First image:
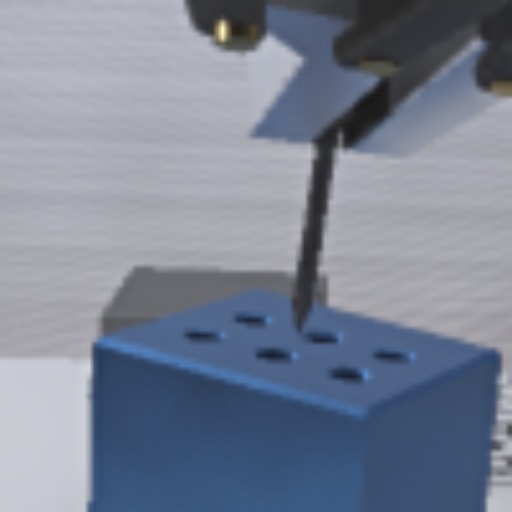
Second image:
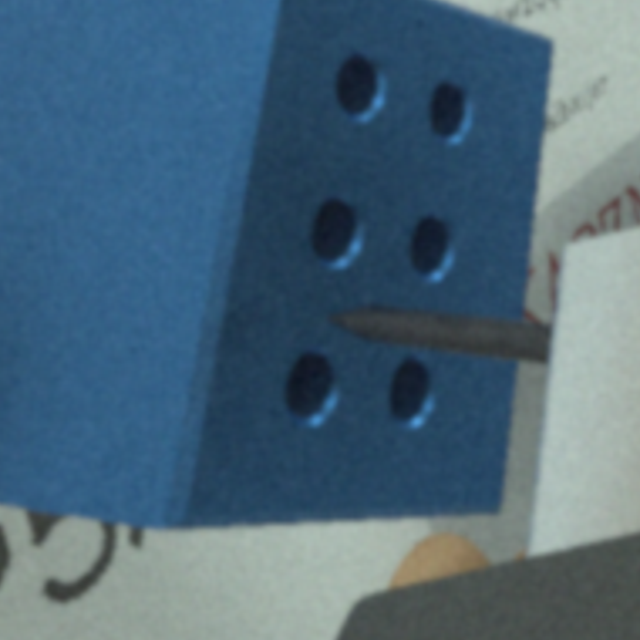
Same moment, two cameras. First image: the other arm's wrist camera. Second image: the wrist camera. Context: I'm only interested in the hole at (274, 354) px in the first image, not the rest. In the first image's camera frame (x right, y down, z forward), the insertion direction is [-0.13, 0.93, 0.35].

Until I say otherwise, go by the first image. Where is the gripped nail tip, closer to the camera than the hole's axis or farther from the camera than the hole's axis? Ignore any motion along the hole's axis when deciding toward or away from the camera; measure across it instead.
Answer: closer
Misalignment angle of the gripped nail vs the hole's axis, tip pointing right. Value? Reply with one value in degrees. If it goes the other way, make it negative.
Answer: -5
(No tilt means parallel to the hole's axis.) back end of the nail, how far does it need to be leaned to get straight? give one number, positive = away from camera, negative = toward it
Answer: -3°
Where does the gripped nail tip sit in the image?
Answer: (297, 334)
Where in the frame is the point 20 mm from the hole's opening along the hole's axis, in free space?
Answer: (283, 212)
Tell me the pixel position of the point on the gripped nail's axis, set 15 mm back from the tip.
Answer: (314, 223)
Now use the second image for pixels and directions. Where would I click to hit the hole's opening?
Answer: (337, 230)
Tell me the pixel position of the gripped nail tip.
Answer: (327, 317)
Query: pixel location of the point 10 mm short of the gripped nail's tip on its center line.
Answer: (434, 330)
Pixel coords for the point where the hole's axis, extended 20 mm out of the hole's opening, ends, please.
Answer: (532, 234)
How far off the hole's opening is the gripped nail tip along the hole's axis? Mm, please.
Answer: 5.7 mm
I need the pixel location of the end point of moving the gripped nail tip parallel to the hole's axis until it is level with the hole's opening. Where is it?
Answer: (274, 314)
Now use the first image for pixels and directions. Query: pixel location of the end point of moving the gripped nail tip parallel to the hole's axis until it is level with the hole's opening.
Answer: (295, 374)
